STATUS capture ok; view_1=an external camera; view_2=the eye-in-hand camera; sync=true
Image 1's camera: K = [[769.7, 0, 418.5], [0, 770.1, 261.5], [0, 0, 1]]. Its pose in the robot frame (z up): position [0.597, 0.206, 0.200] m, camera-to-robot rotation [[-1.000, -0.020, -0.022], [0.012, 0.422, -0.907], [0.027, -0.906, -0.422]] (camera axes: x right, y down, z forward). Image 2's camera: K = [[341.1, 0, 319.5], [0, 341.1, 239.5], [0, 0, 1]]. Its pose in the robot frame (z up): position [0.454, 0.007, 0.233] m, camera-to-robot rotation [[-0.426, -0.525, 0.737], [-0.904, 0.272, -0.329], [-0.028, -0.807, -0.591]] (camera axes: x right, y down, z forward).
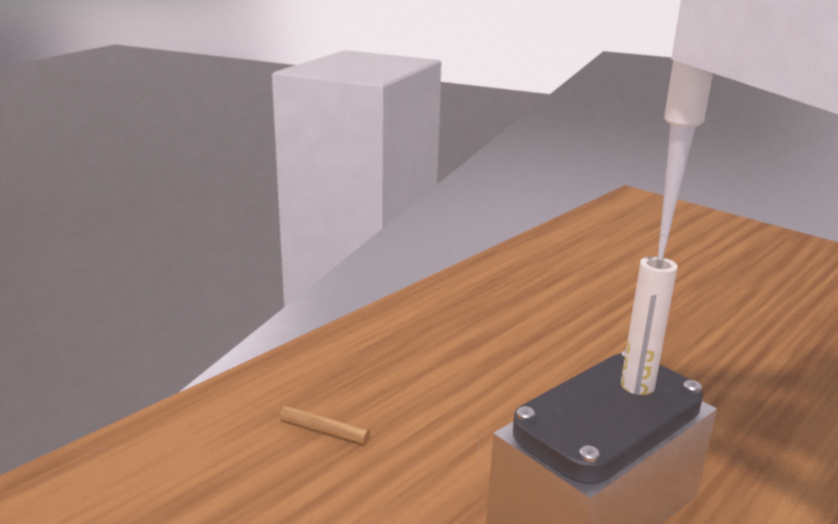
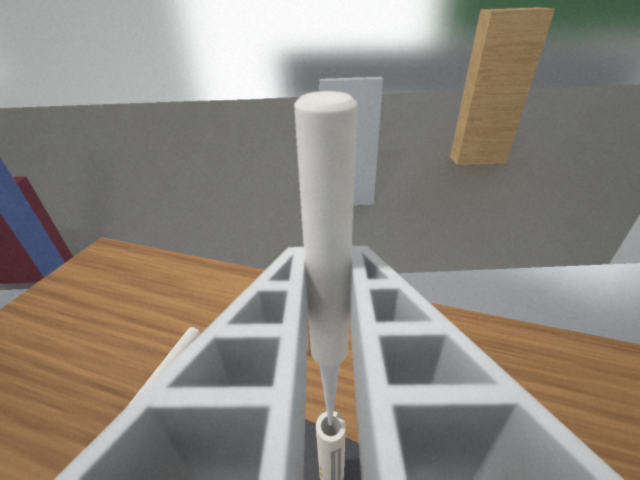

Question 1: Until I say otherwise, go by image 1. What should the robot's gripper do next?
It's lined up and straight, so guide it straight in.
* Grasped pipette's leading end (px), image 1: (660, 258)
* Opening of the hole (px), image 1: (658, 264)
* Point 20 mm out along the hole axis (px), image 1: (668, 207)
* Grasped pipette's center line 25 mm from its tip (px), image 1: (672, 186)
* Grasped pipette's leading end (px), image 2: (330, 423)
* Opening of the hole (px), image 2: (330, 425)
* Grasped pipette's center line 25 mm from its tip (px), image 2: (329, 388)
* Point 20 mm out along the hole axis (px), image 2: (330, 398)
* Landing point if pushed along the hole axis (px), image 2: (330, 426)
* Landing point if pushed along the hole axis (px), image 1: (659, 264)
